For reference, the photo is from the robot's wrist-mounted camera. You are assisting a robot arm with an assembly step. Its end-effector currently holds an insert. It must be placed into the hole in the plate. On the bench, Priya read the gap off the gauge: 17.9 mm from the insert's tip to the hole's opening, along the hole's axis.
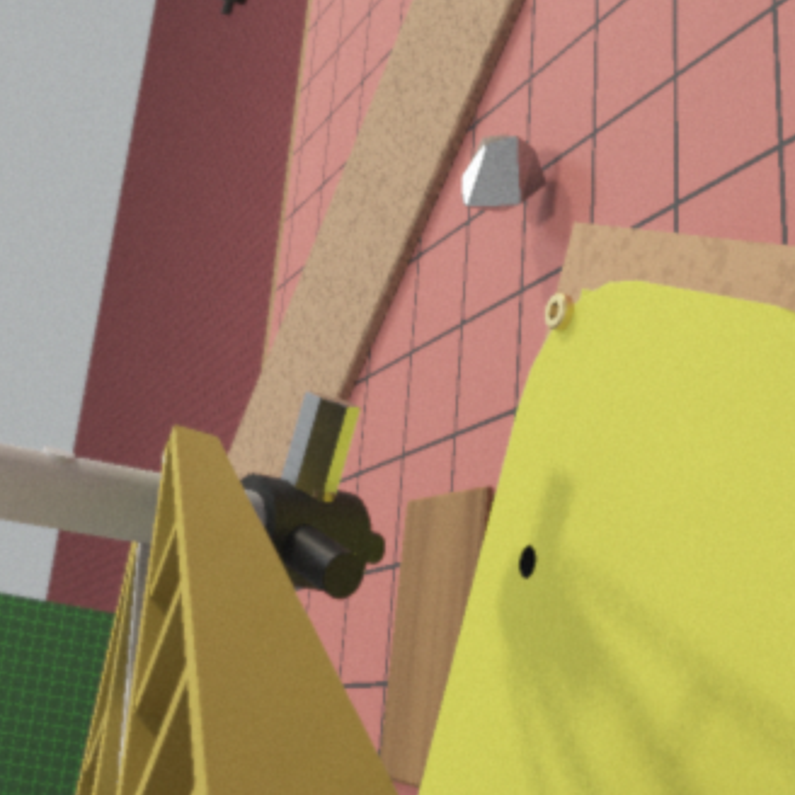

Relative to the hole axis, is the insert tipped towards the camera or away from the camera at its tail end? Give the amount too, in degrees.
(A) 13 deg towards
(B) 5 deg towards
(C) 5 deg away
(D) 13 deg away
A
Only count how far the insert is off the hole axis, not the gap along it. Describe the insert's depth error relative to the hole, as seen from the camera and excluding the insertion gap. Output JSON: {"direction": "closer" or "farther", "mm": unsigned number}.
{"direction": "farther", "mm": 2.3}
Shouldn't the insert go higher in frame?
Yes
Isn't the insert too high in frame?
No
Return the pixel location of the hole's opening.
(527, 561)
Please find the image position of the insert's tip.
(376, 548)
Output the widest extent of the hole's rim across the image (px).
34 px
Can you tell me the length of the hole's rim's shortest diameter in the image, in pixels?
17 px
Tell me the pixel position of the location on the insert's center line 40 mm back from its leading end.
(58, 491)
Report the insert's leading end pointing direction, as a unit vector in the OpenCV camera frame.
[0.86, 0.26, 0.44]
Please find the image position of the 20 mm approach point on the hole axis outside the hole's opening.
(370, 529)
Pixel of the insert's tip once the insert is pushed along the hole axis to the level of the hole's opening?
(515, 576)
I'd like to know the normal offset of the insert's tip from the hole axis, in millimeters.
3.0 mm
